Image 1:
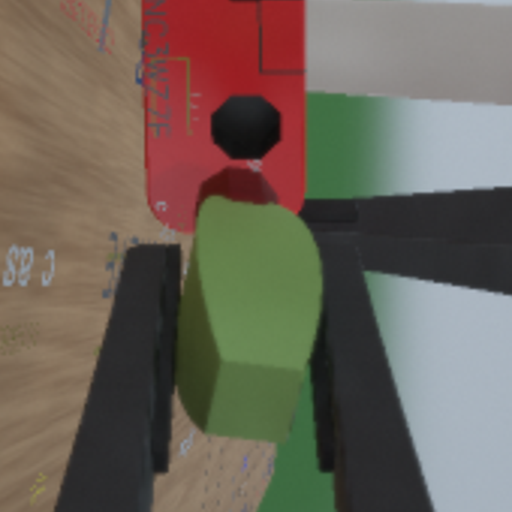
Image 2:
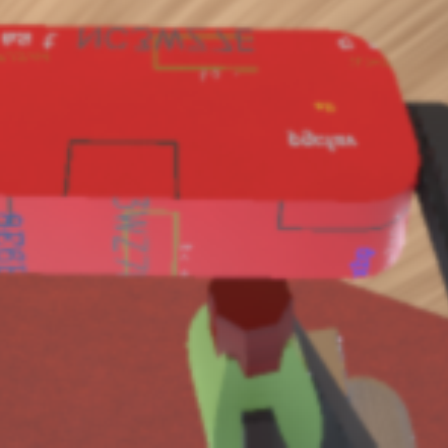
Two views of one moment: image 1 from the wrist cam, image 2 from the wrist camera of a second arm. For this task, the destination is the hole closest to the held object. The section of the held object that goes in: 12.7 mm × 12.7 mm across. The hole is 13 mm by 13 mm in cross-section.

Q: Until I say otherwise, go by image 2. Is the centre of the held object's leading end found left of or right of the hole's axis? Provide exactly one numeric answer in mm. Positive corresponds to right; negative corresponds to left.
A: 1.5
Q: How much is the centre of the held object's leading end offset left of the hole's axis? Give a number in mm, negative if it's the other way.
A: -1.5
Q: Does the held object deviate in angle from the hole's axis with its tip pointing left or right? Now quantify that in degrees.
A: Left, 4 degrees
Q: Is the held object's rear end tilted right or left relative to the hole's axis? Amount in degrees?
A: Right, 4 degrees
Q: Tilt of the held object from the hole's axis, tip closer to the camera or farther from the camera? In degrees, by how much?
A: Farther, 3 degrees
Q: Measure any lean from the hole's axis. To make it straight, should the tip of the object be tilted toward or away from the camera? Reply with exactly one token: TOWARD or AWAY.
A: TOWARD
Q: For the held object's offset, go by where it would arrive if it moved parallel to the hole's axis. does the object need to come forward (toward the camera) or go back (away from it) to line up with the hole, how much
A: forward, 2.2 mm
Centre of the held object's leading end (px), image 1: (235, 201)
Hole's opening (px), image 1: (246, 127)
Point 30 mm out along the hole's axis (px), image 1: (248, 216)
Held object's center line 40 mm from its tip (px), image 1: (253, 399)
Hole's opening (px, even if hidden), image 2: (246, 206)
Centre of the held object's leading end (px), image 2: (249, 291)
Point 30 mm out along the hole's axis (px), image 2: (236, 332)
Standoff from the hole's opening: 22.5 mm
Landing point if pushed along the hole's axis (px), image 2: (258, 194)
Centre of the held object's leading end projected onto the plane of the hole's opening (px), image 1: (236, 136)
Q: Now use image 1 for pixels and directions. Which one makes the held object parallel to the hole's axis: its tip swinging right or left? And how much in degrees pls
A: Right, 3 degrees
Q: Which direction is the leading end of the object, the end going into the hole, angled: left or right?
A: left
